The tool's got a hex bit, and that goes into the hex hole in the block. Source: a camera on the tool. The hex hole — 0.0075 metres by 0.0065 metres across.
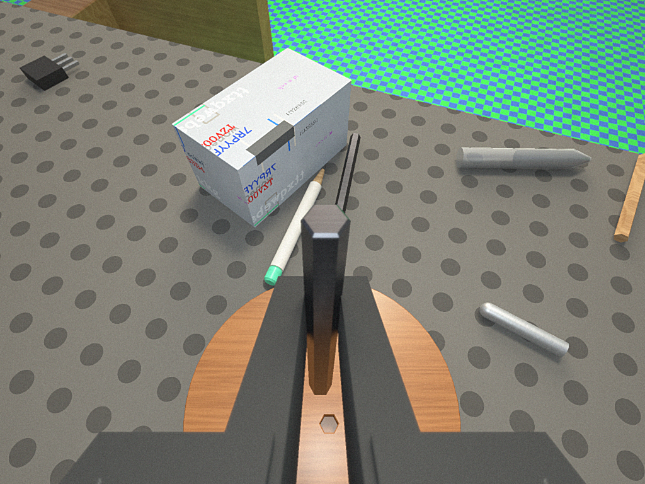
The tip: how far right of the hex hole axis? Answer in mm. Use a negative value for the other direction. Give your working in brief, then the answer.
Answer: Tip at x=320, y=385, hex hole at x=329, y=423
Gap along the axis ≈ 44.4 mm
Pushed straight in, it lands at x=320, y=403
Its miss has a component of 8.3 px left
Scale that way ≈ 2.43 px/mm
Offset = 8.3 / 2.43 = 3.4 mm
Answer: -3.4
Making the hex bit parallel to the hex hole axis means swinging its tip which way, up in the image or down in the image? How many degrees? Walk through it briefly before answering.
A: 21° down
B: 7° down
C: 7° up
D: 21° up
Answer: Tip at x=320, y=385
50 mm back along its center line: x=322, y=309
If it were straight, that would be at x=319, y=340
The difference has a component of 31.8 px up in the image
At about 5.03 px/mm, that's 31.8 / 5.03 = 6.3 mm
Its top leans asin(6.3 / 50) = 7° that way, so its tip points down in the image
Answer: C
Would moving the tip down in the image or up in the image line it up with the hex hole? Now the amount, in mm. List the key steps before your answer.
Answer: Tip at x=320, y=385, hex hole at x=329, y=423
Gap along the axis ≈ 44.4 mm
Pushed straight in, it lands at x=320, y=403
Its miss has a component of 20.4 px up in the image
Scale that way ≈ 2.69 px/mm
Offset = 20.4 / 2.69 = 7.6 mm
Answer: Down, 7.6 mm
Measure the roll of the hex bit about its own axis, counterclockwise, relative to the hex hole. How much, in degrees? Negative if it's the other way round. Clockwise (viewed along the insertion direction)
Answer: 0
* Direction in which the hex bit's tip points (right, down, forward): [-0.01, 0.62, 0.79]
